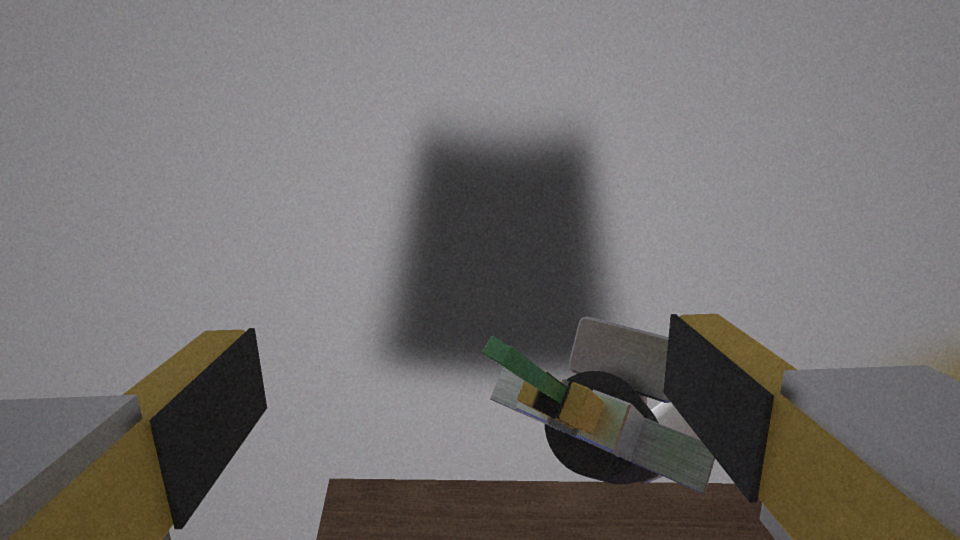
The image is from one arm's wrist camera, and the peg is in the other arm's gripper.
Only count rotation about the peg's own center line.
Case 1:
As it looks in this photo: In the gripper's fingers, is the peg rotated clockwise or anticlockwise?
Clockwise
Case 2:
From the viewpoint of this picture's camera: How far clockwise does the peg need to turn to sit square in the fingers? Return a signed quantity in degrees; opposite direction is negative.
-9
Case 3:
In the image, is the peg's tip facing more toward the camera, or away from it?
Toward
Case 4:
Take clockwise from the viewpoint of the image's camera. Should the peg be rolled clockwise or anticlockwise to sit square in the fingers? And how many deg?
9° anticlockwise
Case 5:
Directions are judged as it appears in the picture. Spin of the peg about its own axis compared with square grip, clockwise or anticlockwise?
Clockwise
